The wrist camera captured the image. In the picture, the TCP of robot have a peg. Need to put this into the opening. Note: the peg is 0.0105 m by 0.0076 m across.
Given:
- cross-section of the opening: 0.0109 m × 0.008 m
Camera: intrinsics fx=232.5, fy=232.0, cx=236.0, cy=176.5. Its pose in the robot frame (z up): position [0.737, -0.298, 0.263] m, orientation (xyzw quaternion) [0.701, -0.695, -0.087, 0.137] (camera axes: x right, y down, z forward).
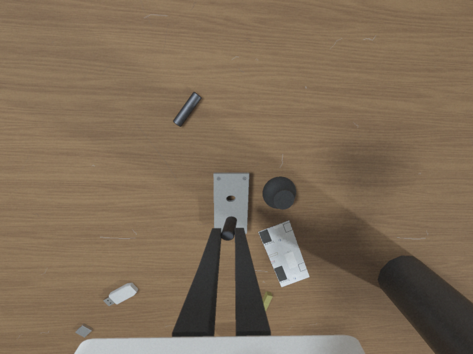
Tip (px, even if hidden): (231, 220)
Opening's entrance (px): (231, 198)
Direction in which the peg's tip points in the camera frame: [0.06, -0.14, 0.99]

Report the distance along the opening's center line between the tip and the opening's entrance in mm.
Can't tell exactly at this size: probably 33 to 61 mm. A closer look would settle it.
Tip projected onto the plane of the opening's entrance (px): (229, 196)
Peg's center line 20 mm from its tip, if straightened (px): (232, 231)

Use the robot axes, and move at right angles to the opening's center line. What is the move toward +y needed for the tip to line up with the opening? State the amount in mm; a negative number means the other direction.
-2

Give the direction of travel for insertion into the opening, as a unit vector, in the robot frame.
[0.00, 0.00, -1.00]

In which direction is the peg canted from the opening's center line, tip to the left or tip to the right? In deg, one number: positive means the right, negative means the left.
6

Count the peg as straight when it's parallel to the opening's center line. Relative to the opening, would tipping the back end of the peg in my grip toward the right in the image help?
Yes

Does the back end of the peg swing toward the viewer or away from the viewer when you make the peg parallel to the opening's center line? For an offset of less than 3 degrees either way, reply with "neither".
Away

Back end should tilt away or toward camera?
away

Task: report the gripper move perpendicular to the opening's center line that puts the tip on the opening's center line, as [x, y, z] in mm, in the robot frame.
[-3.3, -2.2, 0.0]

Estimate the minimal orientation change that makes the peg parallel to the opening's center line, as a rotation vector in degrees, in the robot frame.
[8, -10, 0]

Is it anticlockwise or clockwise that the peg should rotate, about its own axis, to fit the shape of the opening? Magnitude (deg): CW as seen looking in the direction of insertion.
Hard to tell from this view: somewhere between 23 degrees clockwise and 5 degrees anticlockwise. I'd look again from closer, or from another side.

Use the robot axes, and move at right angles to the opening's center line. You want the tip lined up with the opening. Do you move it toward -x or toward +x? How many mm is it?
-x, 3 mm
